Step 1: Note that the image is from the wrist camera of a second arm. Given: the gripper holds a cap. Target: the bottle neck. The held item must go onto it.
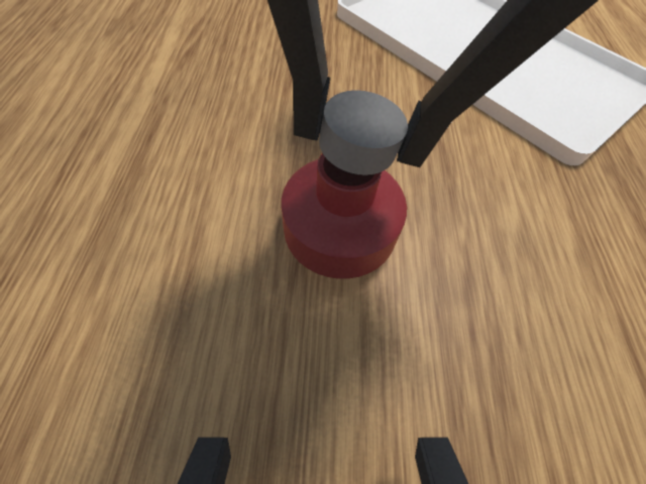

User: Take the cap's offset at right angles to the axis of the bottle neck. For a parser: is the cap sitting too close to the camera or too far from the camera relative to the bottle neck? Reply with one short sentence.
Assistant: It is too far from the camera.
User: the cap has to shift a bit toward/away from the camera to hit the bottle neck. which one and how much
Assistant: toward, 2.4 mm
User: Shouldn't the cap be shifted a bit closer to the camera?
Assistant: Yes
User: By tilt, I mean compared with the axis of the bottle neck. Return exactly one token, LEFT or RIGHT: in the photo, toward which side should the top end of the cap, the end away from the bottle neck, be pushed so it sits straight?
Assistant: LEFT
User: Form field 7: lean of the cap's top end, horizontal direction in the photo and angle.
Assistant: Right, 6°
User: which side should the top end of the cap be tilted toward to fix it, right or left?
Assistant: left
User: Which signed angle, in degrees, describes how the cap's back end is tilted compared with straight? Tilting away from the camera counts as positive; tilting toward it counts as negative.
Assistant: +2°
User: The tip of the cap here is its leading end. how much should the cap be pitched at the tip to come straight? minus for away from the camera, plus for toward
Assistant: -2°
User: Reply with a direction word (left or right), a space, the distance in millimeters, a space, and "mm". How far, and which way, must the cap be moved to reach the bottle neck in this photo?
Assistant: left 1.9 mm
